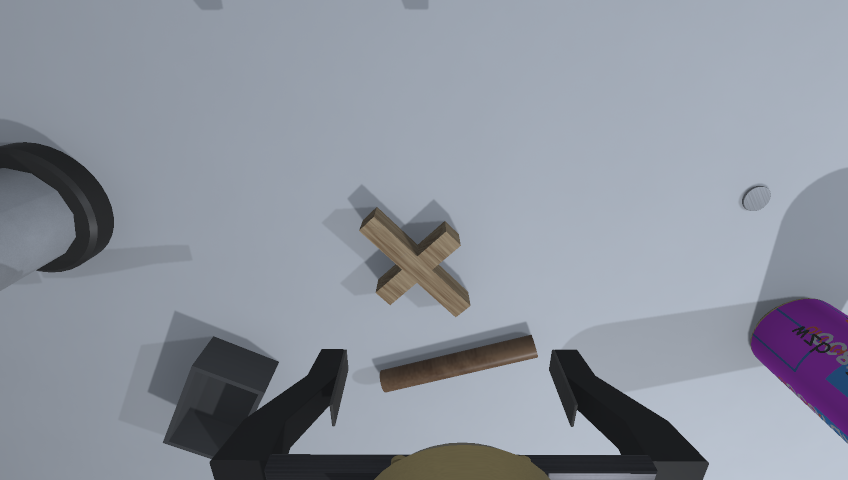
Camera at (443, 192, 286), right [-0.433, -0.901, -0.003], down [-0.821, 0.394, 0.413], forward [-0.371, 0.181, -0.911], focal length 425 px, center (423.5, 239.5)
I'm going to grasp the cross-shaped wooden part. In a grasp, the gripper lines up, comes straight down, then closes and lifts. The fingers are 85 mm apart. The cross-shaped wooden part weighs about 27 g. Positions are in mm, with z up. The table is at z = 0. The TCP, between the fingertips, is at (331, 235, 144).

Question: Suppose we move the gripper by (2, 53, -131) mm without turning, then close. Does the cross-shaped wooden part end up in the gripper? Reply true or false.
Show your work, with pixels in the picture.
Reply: Open fingertips: (312, 260) and (430, 260)
Their height above the table: 13 mm
Way in: a finger hits the cross-shaped wooden part at (430, 268).
Answer: false
